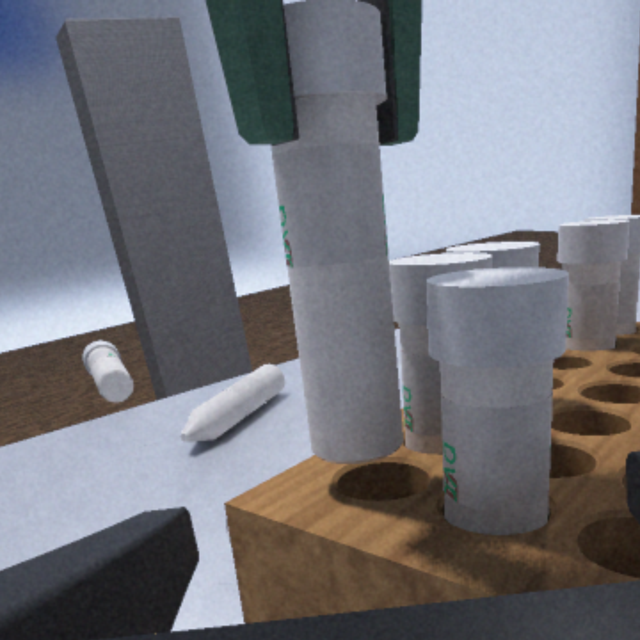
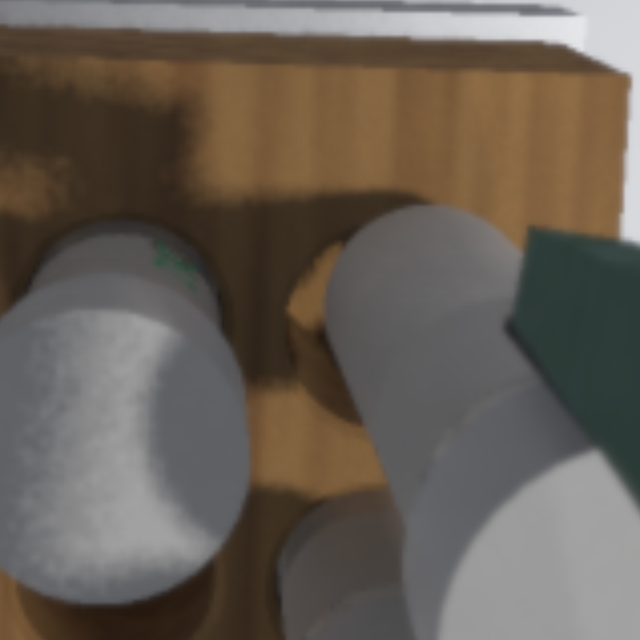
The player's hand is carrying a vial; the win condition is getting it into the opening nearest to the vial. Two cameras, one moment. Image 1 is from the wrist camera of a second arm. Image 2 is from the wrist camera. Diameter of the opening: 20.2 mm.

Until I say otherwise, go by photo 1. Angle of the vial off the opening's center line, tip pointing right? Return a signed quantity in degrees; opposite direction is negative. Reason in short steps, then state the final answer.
Tip at (358, 448)
50 mm back along its center line: (330, 191)
If it were straight, that would be at (337, 190)
The difference has a component of 7.1 px left
At about 5.54 px/mm, that's 7.1 / 5.54 = 1.3 mm
Its rear end leans asin(1.3 / 50) = 1° that way, so its tip points right
Answer: 1
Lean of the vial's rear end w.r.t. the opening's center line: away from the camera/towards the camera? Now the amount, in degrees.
Away, 2°
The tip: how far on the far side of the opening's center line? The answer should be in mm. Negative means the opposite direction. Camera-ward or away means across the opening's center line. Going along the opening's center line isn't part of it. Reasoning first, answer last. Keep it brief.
Photo 1: tip at (358, 448), opening at (382, 477)
Photo 2: tip at (426, 304), opening at (389, 333)
Let g be the gap along the axis, d the offset away from photo 1's camera, and s the offset to the right in photo 1
s ≈ -4.8 mm
In photo 1 it looks 6.3 mm out along the axis: 0.91 g + 0.42 d + 0.01 s = 6.3
In photo 2 it looks -1.2 mm out along the axis: 0.26 g + 0.94 d + 0.23 s = -1.2
Solving: g = 8.1 mm, d = -2.3 mm
Answer: -2.3
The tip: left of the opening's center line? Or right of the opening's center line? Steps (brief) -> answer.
Tip at (358, 448), opening at (382, 477)
Gap along the axis ≈ 8.1 mm
Pushed straight in, it lands at (360, 483)
Its miss has a component of 22.5 px left
Scale that way ≈ 4.68 px/mm
Offset = 22.5 / 4.68 = 4.8 mm
Answer: Left
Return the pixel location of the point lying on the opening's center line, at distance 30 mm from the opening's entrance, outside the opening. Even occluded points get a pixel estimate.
(373, 339)
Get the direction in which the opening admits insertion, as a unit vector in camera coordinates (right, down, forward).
[0.08, 0.94, 0.34]
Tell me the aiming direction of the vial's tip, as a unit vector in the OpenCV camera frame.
[0.10, 0.94, 0.32]
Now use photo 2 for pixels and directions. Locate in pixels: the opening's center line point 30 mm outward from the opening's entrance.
(426, 422)
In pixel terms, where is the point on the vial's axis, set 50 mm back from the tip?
(545, 483)
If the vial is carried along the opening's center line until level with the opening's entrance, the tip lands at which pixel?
(415, 285)
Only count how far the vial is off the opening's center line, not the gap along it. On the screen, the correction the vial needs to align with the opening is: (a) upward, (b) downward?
(b) downward
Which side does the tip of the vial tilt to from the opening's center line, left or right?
Left
